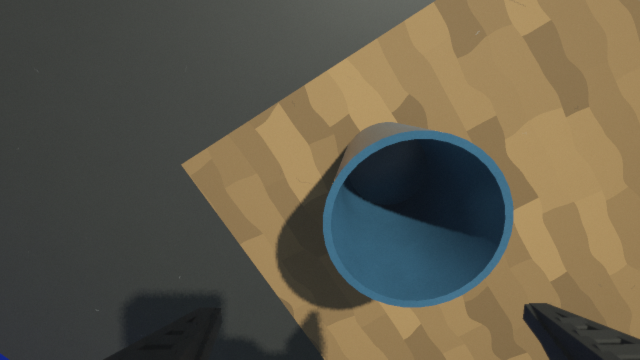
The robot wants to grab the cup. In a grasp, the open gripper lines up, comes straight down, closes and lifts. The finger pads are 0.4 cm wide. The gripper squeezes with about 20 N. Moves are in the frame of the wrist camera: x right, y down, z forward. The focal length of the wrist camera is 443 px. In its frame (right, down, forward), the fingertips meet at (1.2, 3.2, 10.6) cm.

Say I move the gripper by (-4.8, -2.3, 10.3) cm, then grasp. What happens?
A finger hits the cup on the way in.

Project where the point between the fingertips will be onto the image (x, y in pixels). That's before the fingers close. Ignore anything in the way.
(244, 199)

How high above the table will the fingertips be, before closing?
7.8 cm
